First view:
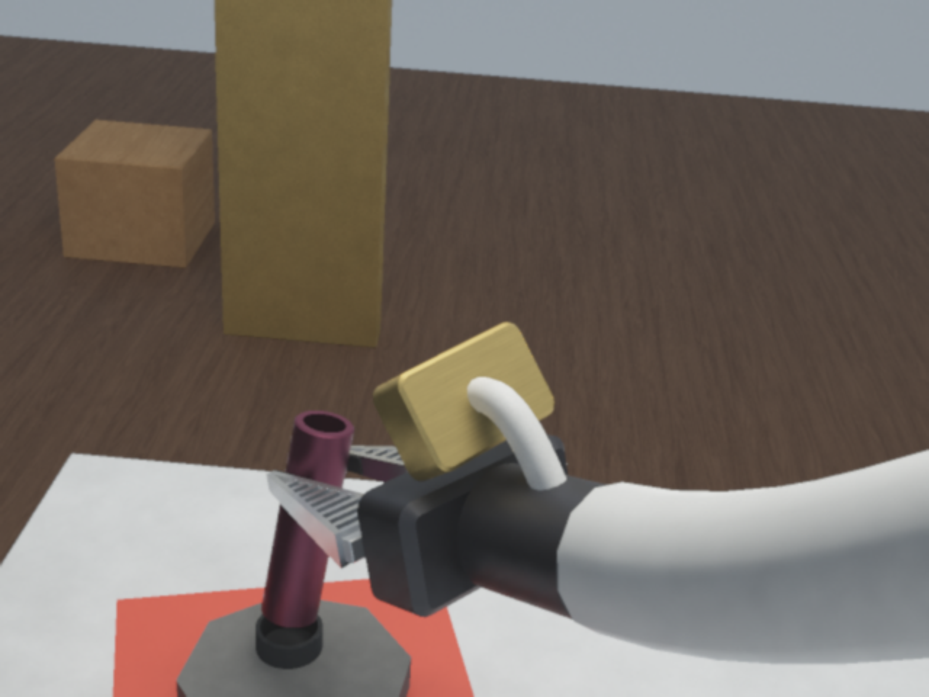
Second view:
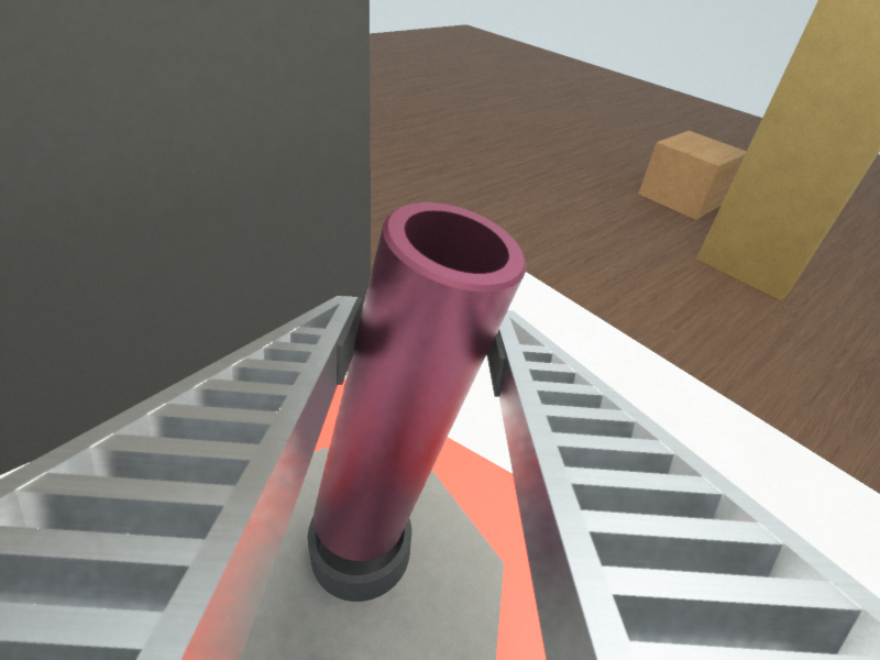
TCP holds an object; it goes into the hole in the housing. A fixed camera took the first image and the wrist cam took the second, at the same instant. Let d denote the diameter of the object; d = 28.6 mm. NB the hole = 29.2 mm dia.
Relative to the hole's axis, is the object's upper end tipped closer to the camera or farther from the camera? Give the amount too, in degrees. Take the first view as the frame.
7 deg farther
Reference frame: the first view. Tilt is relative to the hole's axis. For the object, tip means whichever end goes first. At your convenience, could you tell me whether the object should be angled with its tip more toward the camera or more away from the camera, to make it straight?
Away
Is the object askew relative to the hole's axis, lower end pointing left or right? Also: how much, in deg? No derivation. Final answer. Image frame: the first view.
9 deg left
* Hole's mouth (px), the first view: (289, 625)
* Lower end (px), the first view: (289, 611)
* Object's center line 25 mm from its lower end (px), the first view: (297, 568)
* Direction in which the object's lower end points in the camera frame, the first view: [-0.21, 0.92, 0.34]
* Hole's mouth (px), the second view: (360, 530)
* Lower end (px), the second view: (359, 516)
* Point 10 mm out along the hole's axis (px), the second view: (359, 514)
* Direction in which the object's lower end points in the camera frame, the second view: [-0.27, 0.73, 0.63]
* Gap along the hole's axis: 9.5 mm
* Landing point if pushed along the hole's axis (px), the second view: (360, 531)
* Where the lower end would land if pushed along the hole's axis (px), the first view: (289, 625)
